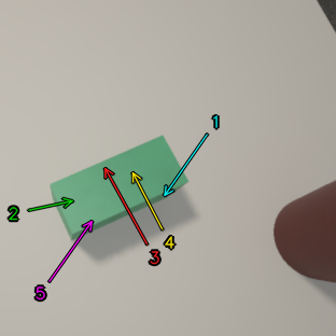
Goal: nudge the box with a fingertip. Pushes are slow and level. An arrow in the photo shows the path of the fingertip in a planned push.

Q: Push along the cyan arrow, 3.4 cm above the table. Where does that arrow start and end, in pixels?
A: From [207, 134] to [164, 195]

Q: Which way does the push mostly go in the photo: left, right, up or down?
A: down

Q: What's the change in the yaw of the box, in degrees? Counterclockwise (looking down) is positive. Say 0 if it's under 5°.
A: -21
